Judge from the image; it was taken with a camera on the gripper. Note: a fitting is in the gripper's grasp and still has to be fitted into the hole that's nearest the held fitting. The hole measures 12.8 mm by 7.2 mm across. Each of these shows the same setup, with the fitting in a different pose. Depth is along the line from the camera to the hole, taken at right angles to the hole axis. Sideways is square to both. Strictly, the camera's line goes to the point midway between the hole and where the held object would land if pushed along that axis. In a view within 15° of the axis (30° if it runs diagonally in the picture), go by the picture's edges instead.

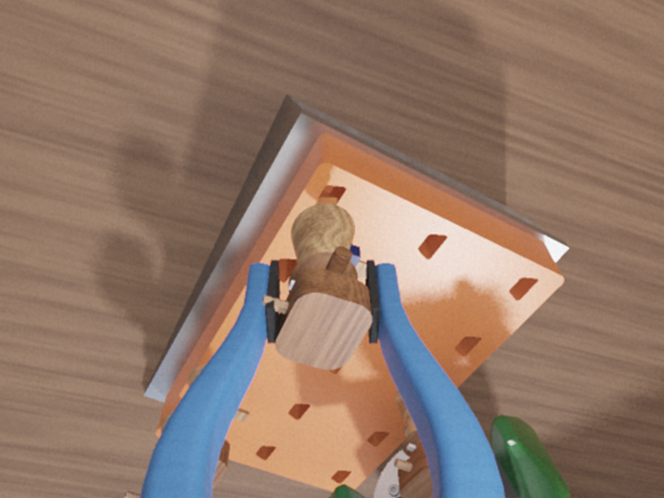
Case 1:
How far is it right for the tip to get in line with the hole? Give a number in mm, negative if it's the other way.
2
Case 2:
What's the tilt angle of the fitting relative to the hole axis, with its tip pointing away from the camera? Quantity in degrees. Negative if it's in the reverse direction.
0
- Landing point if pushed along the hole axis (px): (322, 198)
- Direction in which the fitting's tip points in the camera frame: [0.00, -0.58, 0.82]

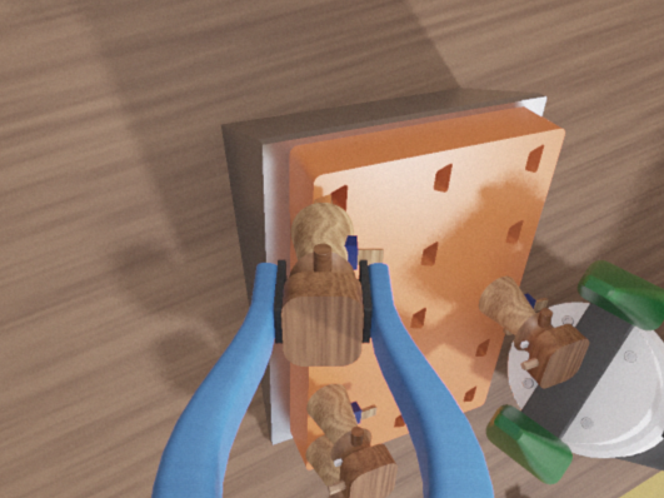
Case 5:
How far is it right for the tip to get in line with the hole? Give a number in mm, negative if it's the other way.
6
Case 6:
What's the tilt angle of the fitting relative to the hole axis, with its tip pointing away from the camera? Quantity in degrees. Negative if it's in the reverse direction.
14
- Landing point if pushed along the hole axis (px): (320, 205)
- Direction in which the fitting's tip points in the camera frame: [0.00, -0.58, 0.82]

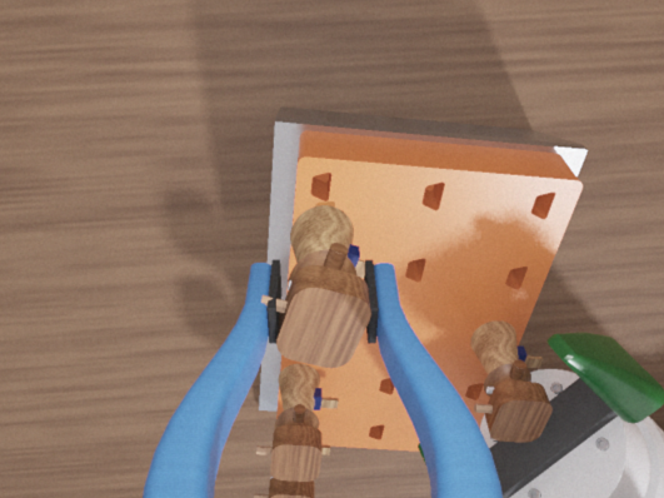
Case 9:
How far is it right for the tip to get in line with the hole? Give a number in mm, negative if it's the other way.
0
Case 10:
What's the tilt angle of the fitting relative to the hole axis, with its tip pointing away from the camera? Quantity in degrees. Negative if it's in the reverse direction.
3
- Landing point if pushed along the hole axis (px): (321, 180)
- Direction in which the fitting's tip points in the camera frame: [-0.01, -0.53, 0.85]

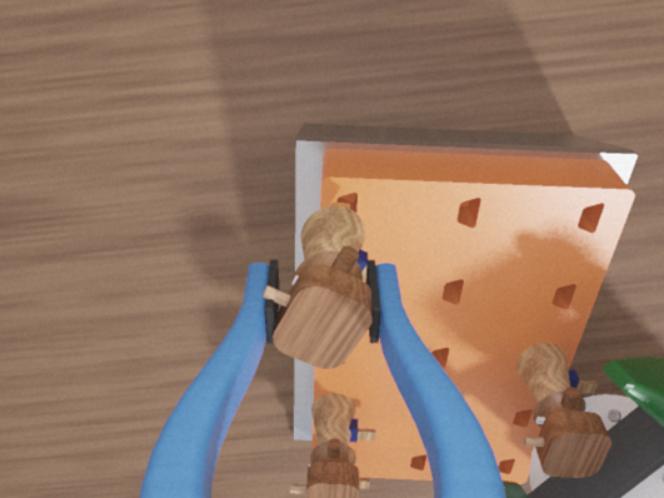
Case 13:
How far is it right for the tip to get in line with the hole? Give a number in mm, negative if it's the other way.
4
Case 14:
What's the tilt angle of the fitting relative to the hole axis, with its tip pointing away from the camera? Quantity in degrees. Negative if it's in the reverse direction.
2
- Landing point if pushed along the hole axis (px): (335, 204)
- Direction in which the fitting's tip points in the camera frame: [0.08, -0.53, 0.84]

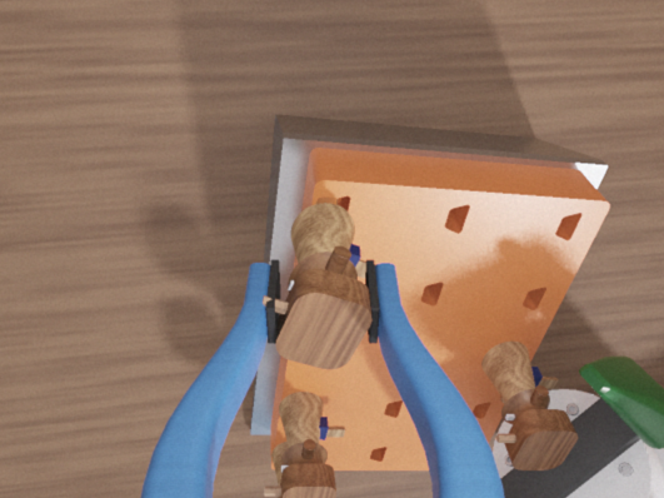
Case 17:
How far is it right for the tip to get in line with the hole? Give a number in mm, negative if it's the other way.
5
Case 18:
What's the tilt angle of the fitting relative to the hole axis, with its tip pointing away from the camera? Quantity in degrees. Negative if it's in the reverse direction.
2
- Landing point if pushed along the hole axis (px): (322, 207)
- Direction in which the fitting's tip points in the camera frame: [0.00, -0.58, 0.82]

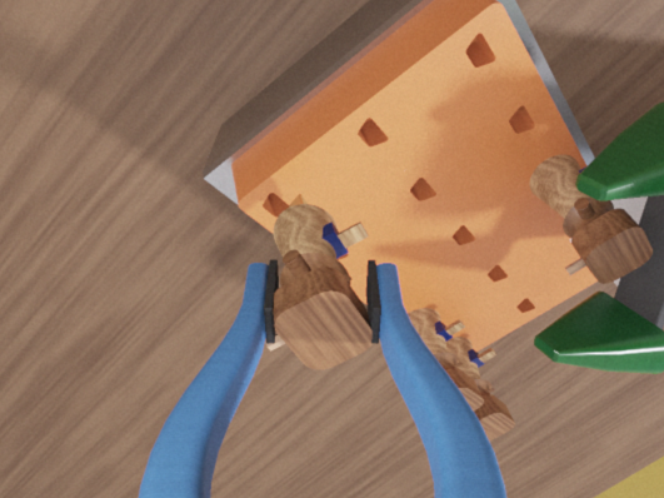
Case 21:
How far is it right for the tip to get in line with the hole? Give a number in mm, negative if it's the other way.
-8
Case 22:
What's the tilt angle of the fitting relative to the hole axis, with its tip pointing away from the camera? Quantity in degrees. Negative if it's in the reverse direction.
10
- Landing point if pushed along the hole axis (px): (295, 188)
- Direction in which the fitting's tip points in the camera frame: [-0.13, -0.57, 0.81]

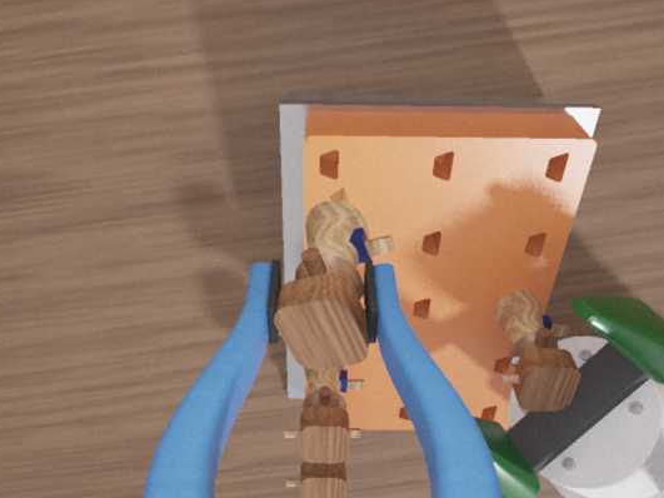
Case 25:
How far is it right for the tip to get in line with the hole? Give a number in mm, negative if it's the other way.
-4
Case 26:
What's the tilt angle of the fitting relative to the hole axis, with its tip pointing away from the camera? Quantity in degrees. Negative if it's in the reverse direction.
-4
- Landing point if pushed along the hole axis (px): (339, 164)
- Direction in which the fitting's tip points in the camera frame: [0.11, -0.63, 0.77]

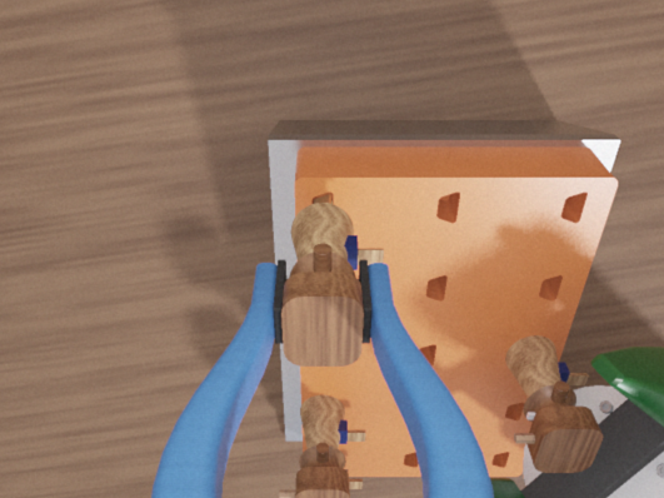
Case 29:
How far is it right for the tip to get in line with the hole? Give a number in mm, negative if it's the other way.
0
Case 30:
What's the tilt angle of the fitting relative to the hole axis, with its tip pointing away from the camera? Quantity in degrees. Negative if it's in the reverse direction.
0
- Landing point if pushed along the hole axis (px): (322, 207)
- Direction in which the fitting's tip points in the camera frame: [0.00, -0.58, 0.82]
